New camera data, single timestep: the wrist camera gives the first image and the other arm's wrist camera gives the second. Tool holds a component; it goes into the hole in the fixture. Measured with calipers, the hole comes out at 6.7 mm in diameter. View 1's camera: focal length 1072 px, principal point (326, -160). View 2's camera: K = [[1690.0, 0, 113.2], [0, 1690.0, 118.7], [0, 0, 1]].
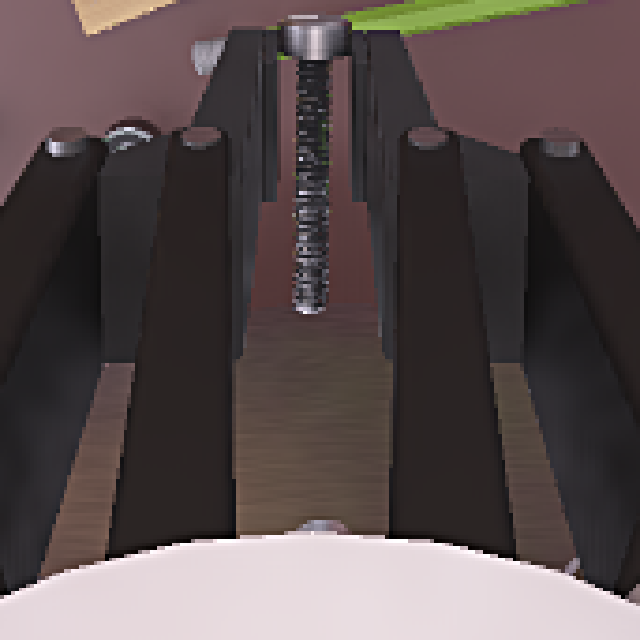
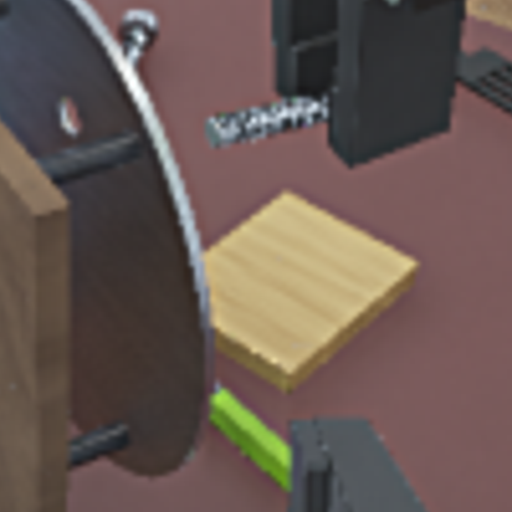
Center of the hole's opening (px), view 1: (322, 542)
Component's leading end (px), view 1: (310, 305)
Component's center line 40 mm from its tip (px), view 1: (314, 51)
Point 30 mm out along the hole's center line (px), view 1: (313, 341)
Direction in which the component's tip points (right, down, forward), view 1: [-0.02, 1.00, -0.01]
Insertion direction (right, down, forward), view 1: [0.04, 1.00, 0.05]
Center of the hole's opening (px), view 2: (78, 112)
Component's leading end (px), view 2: (212, 132)
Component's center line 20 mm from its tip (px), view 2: (305, 111)
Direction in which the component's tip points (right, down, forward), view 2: [-0.90, 0.19, -0.40]
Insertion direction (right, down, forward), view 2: [-0.87, 0.28, -0.40]
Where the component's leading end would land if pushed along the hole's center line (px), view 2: (76, 177)
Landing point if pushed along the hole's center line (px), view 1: (317, 477)
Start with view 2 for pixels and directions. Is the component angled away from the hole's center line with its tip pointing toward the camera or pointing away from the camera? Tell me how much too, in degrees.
0°
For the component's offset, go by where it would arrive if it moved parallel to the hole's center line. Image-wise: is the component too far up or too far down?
Too far down
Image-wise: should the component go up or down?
Up
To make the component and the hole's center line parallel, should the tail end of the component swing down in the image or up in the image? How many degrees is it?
Up, 5°
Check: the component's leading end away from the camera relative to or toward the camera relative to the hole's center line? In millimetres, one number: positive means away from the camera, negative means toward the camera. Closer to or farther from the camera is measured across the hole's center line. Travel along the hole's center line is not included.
10.2
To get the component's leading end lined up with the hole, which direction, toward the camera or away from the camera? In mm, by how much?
Toward, 10.2 mm
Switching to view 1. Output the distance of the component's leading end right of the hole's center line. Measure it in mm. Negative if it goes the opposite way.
-0.4
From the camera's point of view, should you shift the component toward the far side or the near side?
The near side
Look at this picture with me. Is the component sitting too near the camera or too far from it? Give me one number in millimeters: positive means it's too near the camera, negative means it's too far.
-14.6 mm
